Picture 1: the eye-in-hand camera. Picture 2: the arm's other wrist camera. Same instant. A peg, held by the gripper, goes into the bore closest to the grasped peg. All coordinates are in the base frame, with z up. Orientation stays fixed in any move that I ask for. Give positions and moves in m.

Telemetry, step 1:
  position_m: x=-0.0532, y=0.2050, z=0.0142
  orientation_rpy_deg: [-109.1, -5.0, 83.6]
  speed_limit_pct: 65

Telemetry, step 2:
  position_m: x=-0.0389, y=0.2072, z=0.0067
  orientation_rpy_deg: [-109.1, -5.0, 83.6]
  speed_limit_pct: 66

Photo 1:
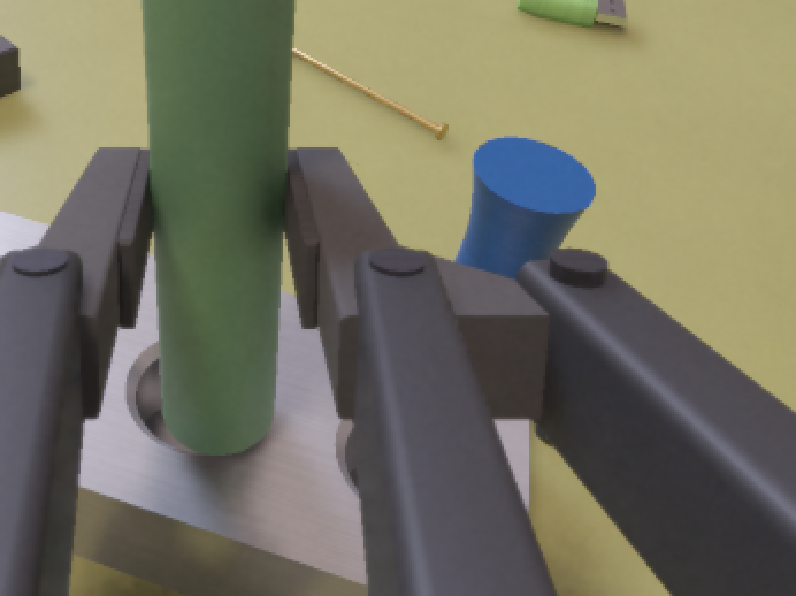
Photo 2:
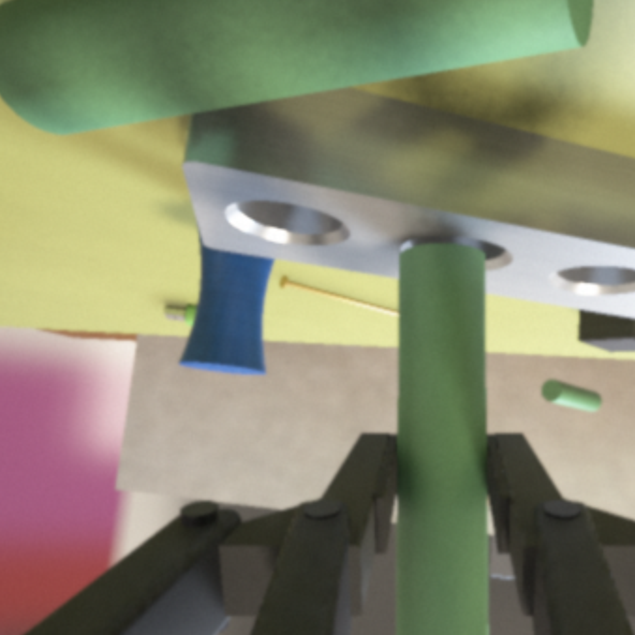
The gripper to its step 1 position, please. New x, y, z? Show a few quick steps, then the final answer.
Now at x=-0.0389, y=0.2072, z=0.0067
Move by x=-0.0143, y=-0.0022, z=0.0075
x: -0.0389 - 0.0143 = -0.0532
y: 0.2072 - 0.0022 = 0.2050
z: 0.0067 + 0.0075 = 0.0142
Final answer: x=-0.0532, y=0.2050, z=0.0142
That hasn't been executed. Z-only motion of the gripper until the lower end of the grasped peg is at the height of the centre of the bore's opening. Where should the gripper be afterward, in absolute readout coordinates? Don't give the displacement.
x=-0.0389, y=0.2072, z=0.0048
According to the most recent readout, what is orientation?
[-109.1, -5.0, 83.6]
